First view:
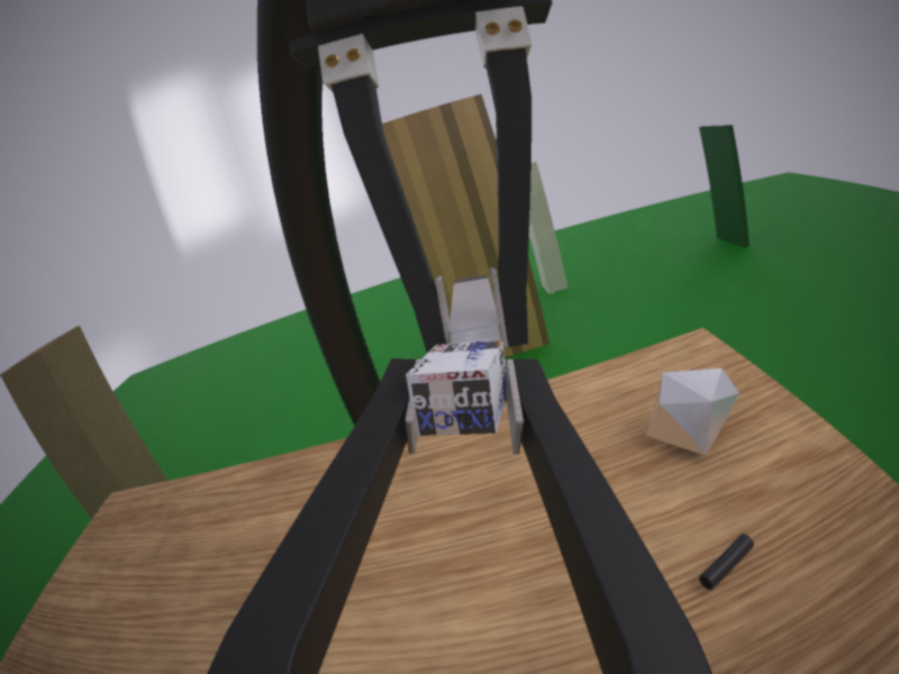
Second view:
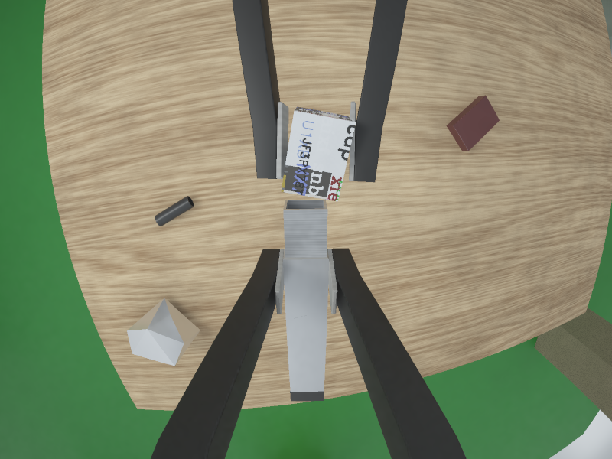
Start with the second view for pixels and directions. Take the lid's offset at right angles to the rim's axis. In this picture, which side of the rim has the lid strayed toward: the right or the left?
It has strayed toward the right.

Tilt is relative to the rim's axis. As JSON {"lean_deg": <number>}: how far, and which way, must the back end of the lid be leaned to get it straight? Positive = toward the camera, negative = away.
{"lean_deg": -6.4}

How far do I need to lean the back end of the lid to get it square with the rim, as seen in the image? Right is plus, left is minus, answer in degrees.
-10.4°

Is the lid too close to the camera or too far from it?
Too close

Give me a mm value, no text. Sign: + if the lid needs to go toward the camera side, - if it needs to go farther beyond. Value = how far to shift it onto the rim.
-2.9

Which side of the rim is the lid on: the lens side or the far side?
the lens side

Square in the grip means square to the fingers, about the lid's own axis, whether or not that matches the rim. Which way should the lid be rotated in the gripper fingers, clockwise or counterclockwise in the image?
Clockwise

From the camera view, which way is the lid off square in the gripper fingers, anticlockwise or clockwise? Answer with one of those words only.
anticlockwise
